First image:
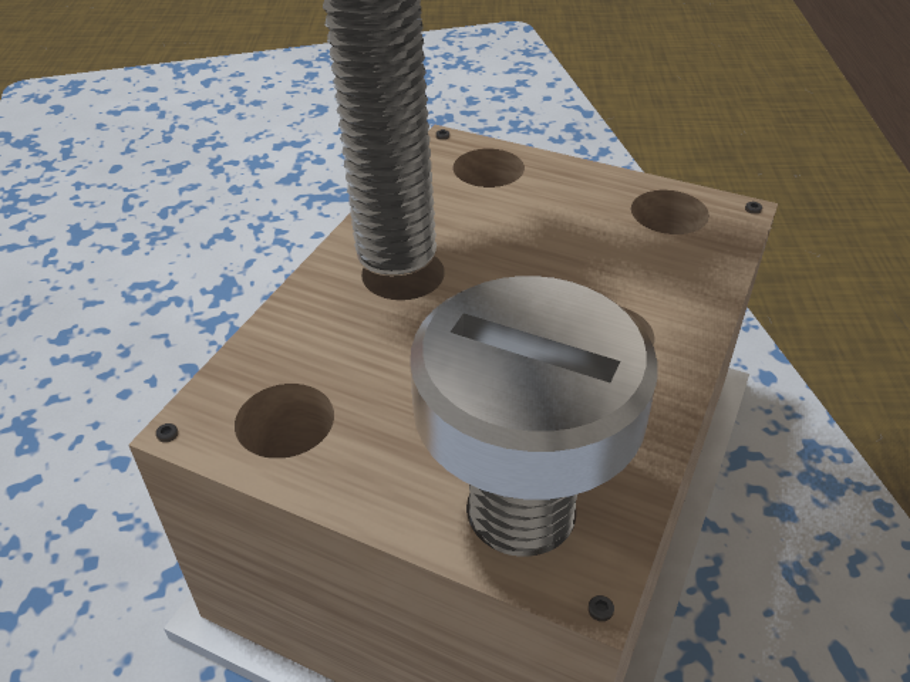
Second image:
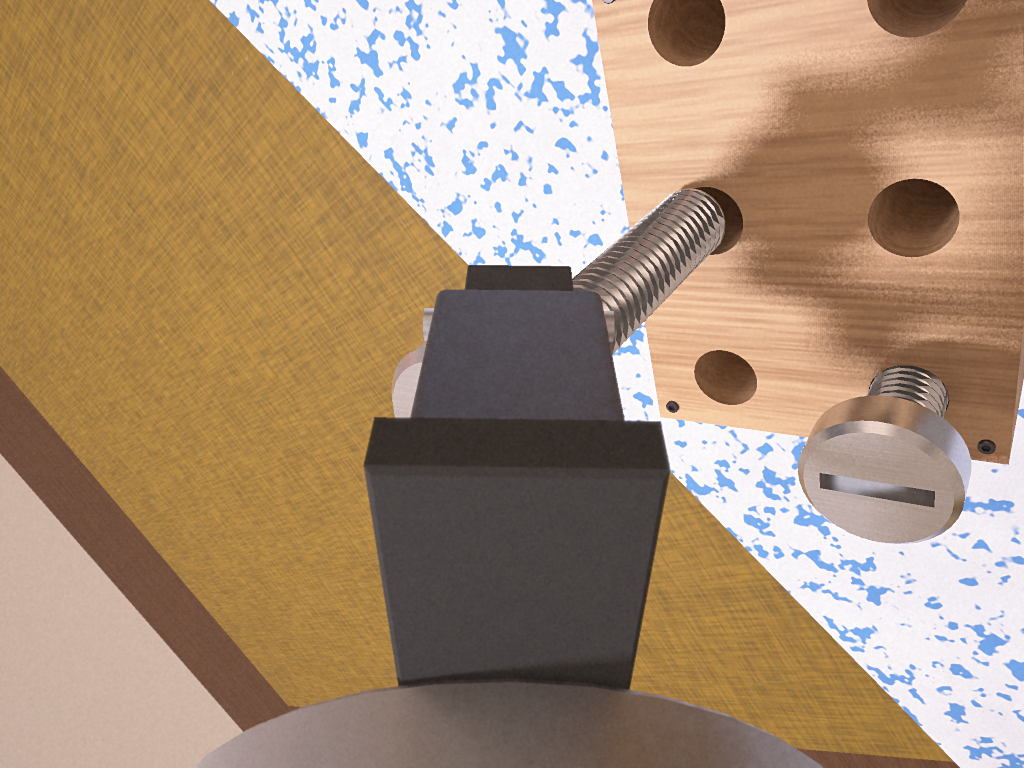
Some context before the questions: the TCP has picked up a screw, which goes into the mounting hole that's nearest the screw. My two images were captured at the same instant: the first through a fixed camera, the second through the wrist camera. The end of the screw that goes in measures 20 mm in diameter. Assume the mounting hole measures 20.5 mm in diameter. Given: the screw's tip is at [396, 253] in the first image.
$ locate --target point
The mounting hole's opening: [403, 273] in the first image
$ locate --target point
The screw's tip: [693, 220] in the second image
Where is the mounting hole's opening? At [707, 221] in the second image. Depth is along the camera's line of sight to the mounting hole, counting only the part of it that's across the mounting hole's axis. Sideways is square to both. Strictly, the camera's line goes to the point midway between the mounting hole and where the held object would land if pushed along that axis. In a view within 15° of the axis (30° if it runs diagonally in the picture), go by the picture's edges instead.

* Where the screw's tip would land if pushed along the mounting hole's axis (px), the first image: [397, 266]
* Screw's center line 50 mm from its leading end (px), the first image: [377, 57]

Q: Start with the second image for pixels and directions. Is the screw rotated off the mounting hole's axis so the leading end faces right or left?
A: Right

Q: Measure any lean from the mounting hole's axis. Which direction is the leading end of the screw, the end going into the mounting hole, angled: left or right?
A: right
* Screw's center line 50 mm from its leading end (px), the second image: [609, 299]
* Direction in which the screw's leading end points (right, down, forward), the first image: [0.04, 0.74, 0.67]
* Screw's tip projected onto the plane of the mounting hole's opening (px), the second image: [698, 215]
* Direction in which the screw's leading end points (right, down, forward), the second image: [0.55, -0.52, 0.65]
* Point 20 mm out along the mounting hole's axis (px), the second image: [680, 251]
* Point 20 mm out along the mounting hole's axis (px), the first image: [398, 205]

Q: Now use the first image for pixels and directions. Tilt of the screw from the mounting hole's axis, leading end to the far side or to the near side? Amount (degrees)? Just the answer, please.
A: Near side, 2°

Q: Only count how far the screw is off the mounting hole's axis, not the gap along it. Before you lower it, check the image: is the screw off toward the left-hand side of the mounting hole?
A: Yes

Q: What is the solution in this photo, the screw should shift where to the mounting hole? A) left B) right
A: B
